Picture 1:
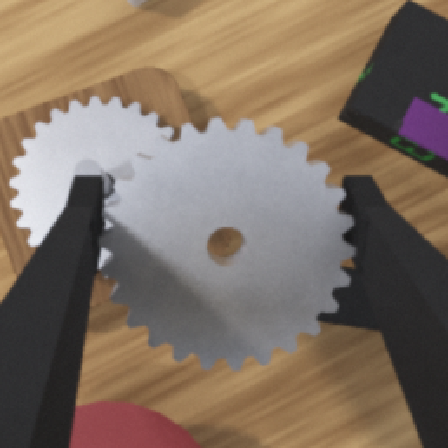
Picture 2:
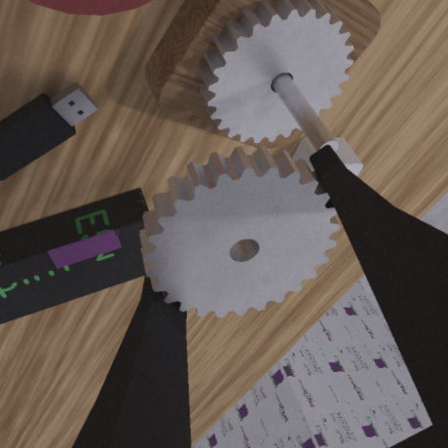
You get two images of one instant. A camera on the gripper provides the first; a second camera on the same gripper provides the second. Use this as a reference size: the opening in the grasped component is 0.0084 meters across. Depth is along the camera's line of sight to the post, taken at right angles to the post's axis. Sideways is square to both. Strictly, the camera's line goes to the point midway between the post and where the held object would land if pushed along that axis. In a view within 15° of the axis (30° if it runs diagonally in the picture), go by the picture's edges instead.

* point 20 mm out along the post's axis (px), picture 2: (360, 195)
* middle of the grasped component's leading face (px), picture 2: (235, 227)
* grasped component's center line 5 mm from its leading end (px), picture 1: (225, 242)
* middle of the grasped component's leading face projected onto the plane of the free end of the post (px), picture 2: (216, 187)
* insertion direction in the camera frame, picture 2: [-0.32, -0.73, 0.61]

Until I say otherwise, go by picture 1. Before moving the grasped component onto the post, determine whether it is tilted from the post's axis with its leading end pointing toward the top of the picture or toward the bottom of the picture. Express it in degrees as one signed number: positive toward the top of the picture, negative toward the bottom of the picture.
11.5

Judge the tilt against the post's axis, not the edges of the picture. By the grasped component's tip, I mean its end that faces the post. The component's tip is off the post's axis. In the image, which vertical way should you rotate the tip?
Down
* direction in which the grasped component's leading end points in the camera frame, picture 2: [-0.22, -0.63, 0.75]
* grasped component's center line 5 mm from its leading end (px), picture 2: (239, 239)
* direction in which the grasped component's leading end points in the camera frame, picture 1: [0.01, -0.10, 0.99]
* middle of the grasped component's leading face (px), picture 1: (223, 238)
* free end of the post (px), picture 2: (328, 149)
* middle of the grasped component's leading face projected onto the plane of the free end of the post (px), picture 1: (219, 240)

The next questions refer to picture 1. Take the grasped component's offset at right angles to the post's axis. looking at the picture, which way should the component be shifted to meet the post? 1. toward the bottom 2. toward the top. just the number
2

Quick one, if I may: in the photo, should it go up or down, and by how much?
Up, 17 mm
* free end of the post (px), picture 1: (87, 172)
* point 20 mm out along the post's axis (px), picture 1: (76, 162)

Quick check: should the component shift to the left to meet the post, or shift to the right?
It should shift to the left.

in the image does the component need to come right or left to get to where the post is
left
